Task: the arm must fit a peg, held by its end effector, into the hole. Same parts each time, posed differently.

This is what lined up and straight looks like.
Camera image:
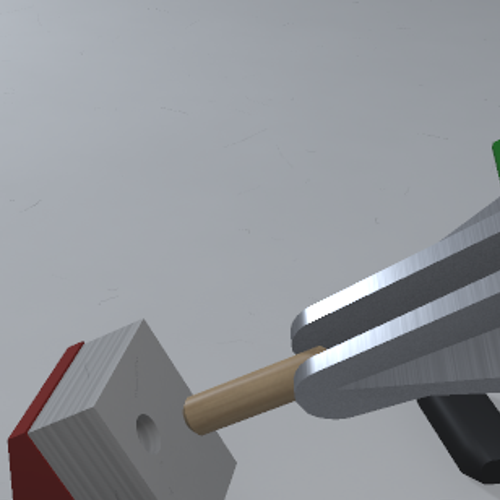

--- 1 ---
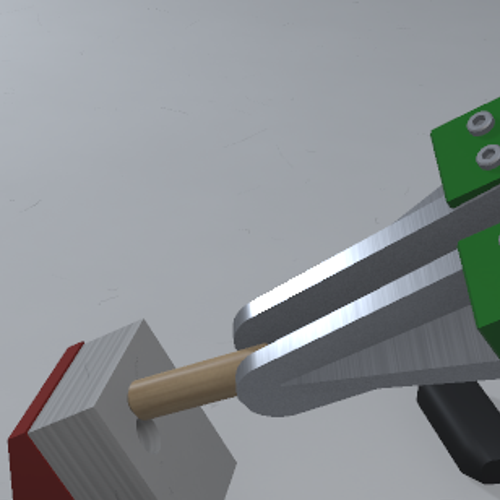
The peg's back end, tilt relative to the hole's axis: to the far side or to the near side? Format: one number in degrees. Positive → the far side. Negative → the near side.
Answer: -5
